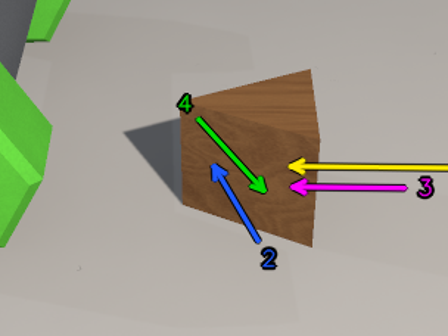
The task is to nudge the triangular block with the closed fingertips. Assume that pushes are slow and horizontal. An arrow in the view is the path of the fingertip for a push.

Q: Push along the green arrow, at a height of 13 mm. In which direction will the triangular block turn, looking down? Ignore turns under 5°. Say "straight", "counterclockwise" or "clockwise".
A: counterclockwise
